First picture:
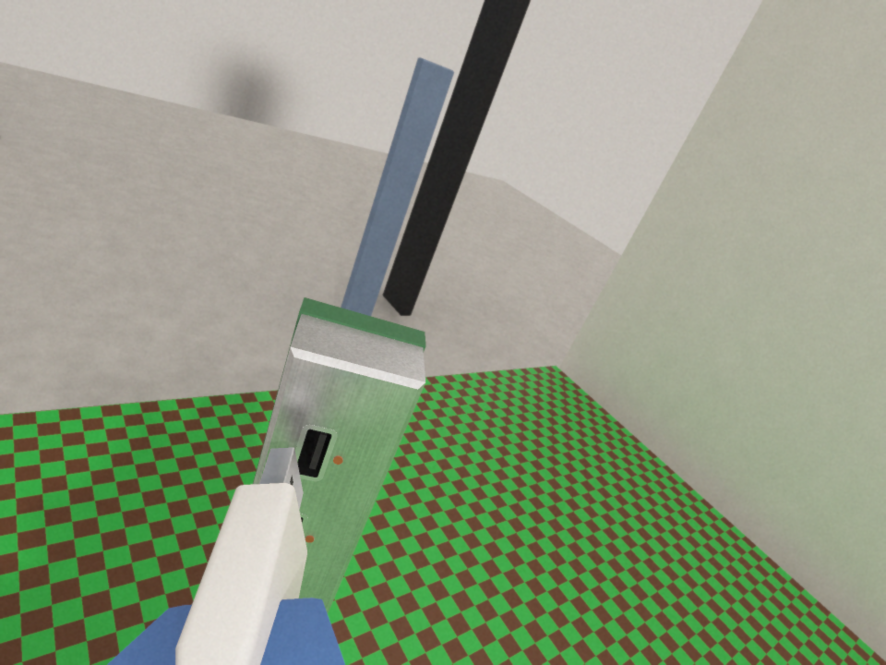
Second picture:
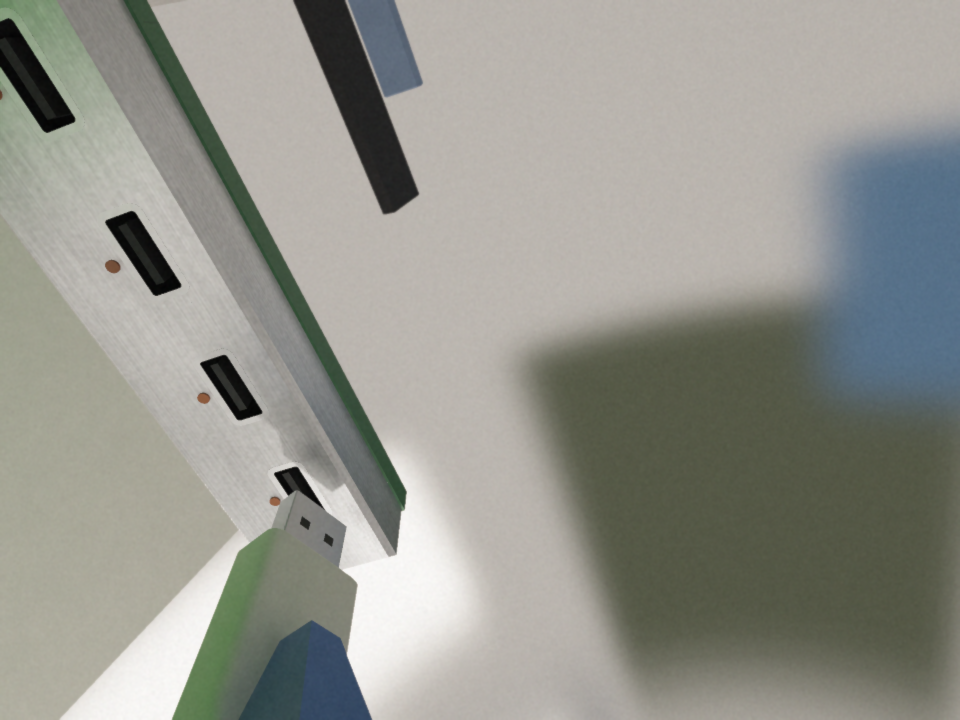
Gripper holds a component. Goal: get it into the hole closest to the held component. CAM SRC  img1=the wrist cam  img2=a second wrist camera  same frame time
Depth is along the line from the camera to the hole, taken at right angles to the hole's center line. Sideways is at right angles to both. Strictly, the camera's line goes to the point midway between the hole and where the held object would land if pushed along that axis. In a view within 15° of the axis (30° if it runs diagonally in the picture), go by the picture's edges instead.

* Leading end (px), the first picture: (287, 471)
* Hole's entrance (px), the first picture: (312, 453)
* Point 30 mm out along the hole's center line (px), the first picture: (286, 586)
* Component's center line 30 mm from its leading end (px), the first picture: (246, 620)
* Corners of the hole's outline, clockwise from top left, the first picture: (307, 428), (332, 434), (317, 478), (293, 473)
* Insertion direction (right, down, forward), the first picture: [-0.07, -0.49, 0.87]
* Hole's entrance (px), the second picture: (300, 493)
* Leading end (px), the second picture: (314, 514)
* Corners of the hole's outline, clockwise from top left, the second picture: (272, 472), (297, 465), (327, 512), (303, 519)
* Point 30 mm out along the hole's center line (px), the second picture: (252, 638)
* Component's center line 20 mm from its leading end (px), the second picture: (288, 611)
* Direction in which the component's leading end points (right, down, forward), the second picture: [-0.06, -0.49, 0.87]
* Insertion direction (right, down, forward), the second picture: [-0.04, -0.49, 0.87]
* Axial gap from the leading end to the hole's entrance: 6.5 mm
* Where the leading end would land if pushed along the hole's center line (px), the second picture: (321, 489)
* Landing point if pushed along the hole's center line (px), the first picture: (293, 448)
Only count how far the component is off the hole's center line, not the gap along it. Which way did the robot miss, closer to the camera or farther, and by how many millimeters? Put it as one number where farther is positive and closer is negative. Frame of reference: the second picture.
-2.3 mm
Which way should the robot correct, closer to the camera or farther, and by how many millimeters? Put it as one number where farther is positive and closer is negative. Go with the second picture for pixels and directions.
+2.3 mm
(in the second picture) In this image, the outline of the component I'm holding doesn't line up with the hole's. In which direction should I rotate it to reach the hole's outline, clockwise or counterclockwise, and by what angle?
Clockwise, 21.0°.
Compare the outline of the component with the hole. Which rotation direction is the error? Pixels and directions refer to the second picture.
Counterclockwise
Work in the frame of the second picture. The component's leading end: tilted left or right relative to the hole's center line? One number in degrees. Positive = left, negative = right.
0.8
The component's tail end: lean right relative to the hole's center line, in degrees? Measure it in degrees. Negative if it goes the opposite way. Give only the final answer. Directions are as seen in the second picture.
0.8
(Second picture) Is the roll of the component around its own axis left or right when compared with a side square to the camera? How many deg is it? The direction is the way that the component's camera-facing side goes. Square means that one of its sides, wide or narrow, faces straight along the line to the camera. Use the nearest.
Right, 31.8°
